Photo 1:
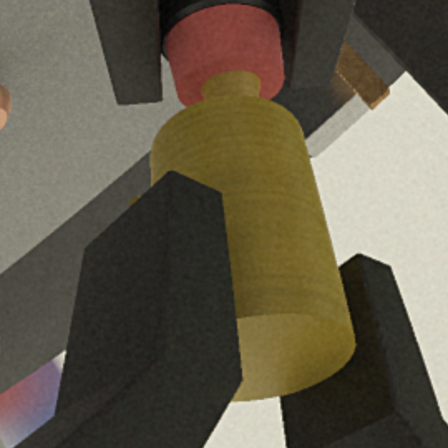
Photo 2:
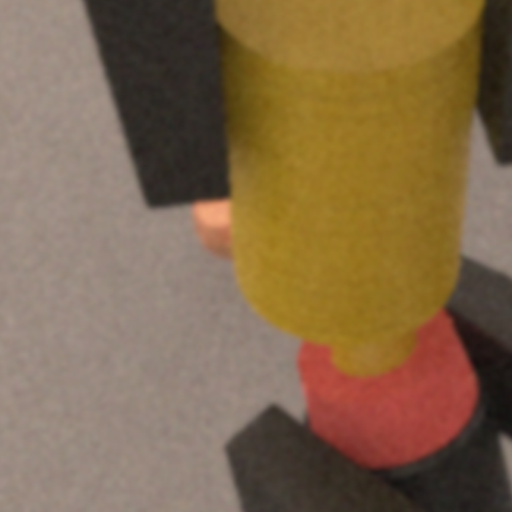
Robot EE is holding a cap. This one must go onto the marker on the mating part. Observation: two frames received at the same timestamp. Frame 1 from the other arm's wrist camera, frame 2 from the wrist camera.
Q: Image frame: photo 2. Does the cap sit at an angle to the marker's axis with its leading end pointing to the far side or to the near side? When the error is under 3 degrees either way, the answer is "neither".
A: Far side
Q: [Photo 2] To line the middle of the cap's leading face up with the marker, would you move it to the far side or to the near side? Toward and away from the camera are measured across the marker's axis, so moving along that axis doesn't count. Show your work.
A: Photo 2: leading end at [346, 258], marker at [360, 304]
Photo 1: leading end at [227, 151], marker at [236, 120]
Let g be the gap along the axis, d the offset away from photo 2's camera, and s the offset to the right in photo 2
s ≈ 0.1 mm
In photo 2 it looks 4.0 mm out along the axis: 0.77 g + 0.63 d = 4.0
In photo 1 it looks -1.8 mm across the axis (right is positive): -0.7 d - 0.72 s = -1.8
Solving: g = 3.2 mm, d = 2.5 mm
=> Near side
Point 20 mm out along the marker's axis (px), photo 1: [262, 278]
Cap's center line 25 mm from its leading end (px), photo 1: [252, 332]
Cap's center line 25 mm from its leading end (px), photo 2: [347, 23]
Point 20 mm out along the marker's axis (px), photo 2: [293, 107]
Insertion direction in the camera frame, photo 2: [0.33, 0.83, 0.45]
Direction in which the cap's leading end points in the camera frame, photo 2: [0.09, 0.75, 0.65]
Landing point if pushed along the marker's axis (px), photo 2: [356, 286]
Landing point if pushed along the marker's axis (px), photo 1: [224, 129]
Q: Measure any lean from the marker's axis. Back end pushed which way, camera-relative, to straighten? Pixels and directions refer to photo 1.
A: Away from the camera.
